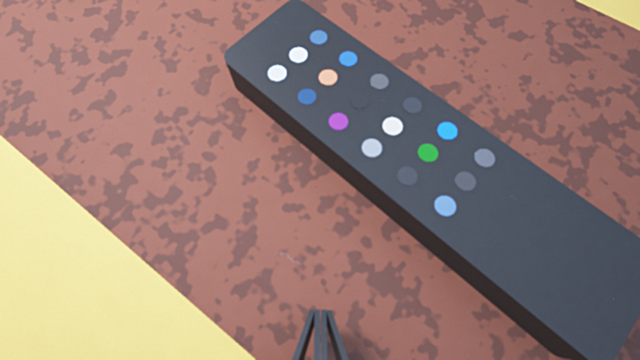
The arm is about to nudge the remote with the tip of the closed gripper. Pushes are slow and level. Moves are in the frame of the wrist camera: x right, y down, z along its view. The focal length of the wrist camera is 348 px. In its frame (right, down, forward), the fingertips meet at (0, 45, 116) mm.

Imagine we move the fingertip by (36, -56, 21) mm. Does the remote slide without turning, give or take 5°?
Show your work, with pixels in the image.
The push goes from (320, 316) to (410, 152).
In the image, it goes mostly up.
The center of mass is at (412, 156).
The push's line passes through the center of mass.
Pushing up, through the center of mass, slides it with almost no turn.
Answer: Yes.

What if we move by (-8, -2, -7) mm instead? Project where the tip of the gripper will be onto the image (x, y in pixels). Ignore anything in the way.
(296, 319)

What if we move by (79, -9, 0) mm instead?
(558, 288)
